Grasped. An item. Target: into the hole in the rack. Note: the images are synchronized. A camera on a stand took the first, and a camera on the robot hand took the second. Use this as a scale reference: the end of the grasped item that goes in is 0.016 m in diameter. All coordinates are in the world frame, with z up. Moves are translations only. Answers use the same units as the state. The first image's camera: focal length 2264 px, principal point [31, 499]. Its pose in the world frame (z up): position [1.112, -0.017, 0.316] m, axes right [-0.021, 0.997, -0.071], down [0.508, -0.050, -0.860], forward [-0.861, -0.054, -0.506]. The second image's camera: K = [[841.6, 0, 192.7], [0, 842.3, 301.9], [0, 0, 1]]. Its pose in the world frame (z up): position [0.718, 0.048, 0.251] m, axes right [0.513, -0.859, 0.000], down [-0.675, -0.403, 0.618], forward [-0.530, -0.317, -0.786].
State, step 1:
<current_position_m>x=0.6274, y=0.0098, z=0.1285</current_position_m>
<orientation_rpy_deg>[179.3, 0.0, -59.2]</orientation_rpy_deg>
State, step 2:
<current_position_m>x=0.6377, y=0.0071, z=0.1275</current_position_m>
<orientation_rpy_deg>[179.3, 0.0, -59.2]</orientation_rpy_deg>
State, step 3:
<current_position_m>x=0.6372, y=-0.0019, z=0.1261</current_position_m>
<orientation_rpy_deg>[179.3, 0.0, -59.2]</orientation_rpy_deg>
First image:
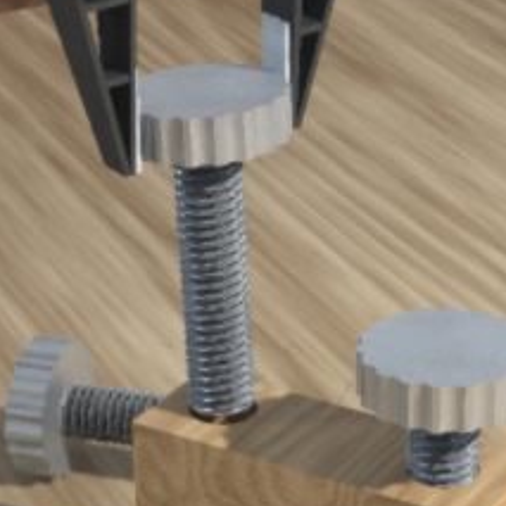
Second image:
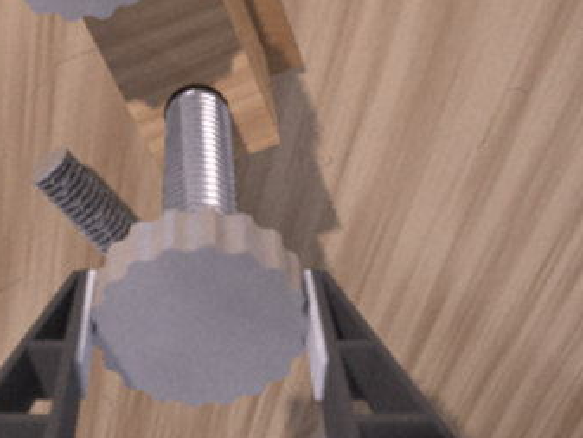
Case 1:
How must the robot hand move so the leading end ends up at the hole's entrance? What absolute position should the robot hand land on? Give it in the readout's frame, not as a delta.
x=0.6371, y=-0.0018, z=0.1246

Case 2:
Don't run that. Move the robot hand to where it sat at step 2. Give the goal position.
x=0.6377, y=0.0071, z=0.1275

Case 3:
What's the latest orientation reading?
[179.3, 0.0, -59.2]

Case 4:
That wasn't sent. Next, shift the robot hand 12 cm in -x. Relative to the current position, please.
x=-0.1200, y=0.0000, z=0.0000
